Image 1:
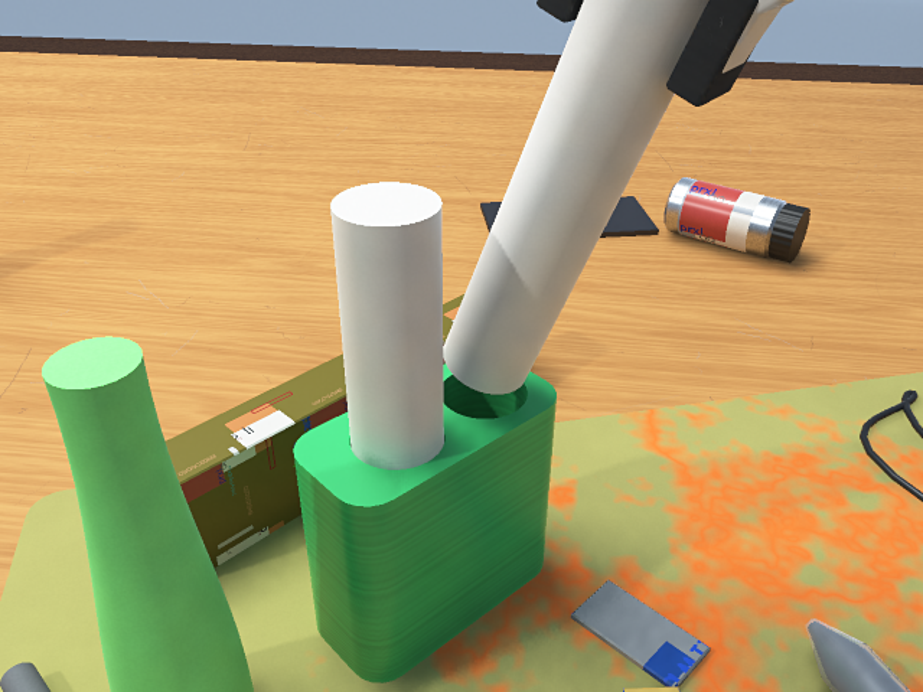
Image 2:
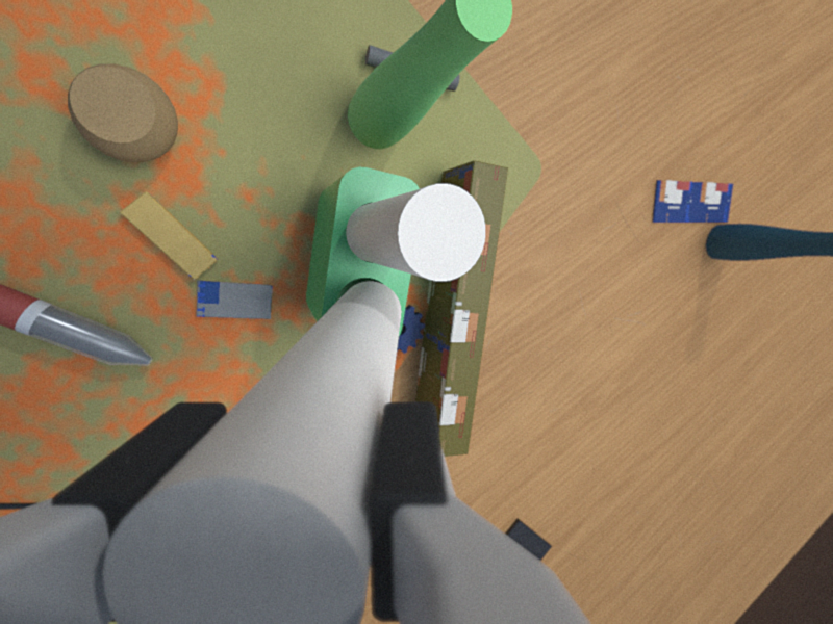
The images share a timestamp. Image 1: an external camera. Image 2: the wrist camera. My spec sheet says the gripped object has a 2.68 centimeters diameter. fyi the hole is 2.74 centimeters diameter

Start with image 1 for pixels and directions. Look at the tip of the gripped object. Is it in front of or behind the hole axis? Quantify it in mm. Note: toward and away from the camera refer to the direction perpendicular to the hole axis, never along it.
0.0 mm

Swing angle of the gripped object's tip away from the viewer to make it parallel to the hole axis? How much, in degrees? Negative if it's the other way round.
-11

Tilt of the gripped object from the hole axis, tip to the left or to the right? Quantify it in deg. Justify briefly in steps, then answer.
Tip at (484, 362)
50 mm back along its center line: (542, 236)
If it were straight, that would be at (488, 210)
The difference has a component of 54.6 px to the right
At about 3.74 px/mm, that's 54.6 / 3.74 = 14.6 mm
Its tail end leans asin(14.6 / 50) = 17° that way, so its tip points to the left
Answer: 17° left
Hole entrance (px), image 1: (483, 392)
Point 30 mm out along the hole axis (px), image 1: (485, 308)
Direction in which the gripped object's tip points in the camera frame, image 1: [-0.29, 0.68, 0.67]
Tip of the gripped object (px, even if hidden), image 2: (370, 311)
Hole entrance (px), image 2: (365, 306)
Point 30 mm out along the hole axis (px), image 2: (382, 320)
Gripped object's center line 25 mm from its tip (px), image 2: (363, 325)
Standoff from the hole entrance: 11.0 mm
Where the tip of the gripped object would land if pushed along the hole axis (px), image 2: (365, 306)
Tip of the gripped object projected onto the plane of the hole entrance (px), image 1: (483, 392)
